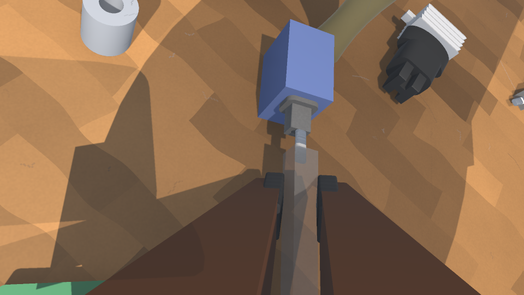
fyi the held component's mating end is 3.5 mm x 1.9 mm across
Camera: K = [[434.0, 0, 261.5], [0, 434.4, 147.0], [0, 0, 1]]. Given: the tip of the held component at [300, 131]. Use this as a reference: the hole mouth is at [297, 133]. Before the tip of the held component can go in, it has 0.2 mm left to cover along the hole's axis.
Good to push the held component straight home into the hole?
Not yet. Swing the held component's back end 4 degrees further from the camera, pivoting on its tip. Roll it 3 degrees anticlockwise, as seen from its back end. Move the held component 1.1 mm to the left and 1.6 mm further from the camera. Then push it straight in.
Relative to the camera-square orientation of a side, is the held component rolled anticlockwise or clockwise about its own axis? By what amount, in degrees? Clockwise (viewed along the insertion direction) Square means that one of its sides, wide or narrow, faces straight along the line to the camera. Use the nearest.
Unclear from this view: probably between 64 degrees clockwise and 23 degrees clockwise. I'd look again from closer, or from another side.
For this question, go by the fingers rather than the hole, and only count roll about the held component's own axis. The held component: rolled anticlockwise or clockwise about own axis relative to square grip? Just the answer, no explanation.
Clockwise
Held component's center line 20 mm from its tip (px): [300, 191]
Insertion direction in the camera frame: [0.08, -0.90, 0.43]
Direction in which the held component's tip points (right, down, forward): [0.05, -0.87, 0.49]
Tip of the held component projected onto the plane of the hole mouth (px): [300, 130]
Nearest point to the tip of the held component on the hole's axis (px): [297, 133]
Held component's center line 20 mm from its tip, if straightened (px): [297, 193]
